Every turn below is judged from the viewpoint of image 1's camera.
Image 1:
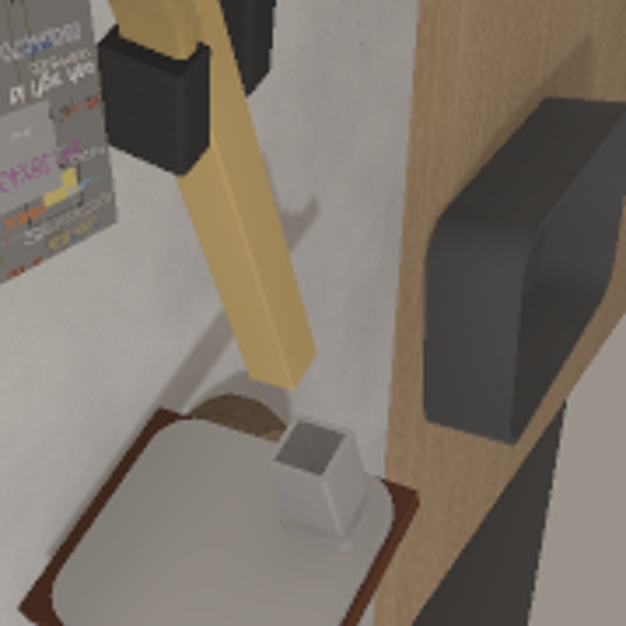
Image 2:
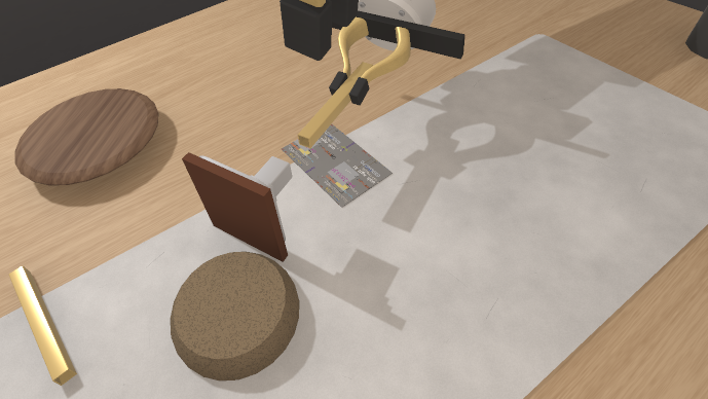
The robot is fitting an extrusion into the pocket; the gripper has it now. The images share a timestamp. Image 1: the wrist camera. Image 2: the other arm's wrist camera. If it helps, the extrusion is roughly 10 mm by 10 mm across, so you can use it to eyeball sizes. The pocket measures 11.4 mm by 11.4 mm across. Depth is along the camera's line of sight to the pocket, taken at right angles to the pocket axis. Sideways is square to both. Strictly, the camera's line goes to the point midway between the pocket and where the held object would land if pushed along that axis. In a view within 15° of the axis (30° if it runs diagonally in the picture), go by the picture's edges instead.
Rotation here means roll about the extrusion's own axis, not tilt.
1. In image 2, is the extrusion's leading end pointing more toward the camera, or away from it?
toward
